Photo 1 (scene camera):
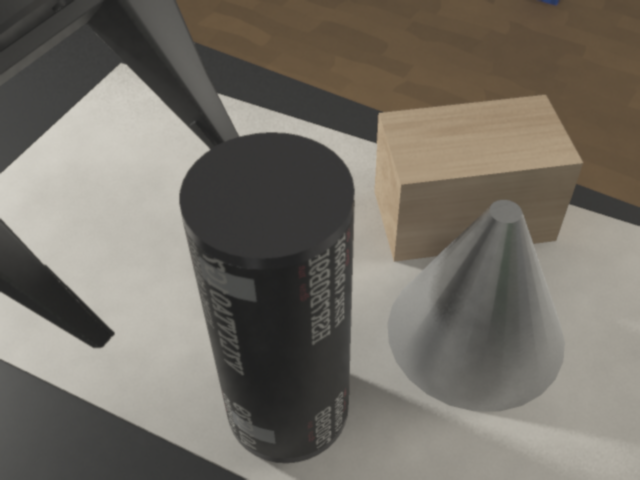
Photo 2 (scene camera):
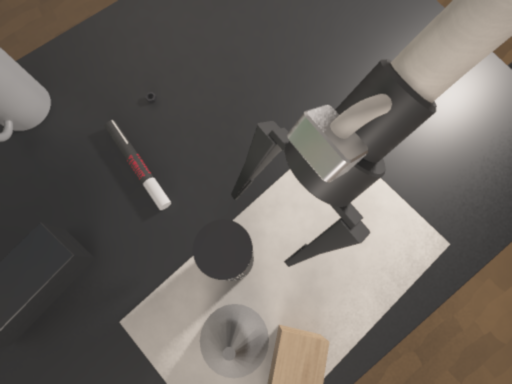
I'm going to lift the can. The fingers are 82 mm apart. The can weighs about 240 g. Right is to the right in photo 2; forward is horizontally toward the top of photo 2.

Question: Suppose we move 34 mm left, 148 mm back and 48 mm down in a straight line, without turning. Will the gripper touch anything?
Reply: Yes.
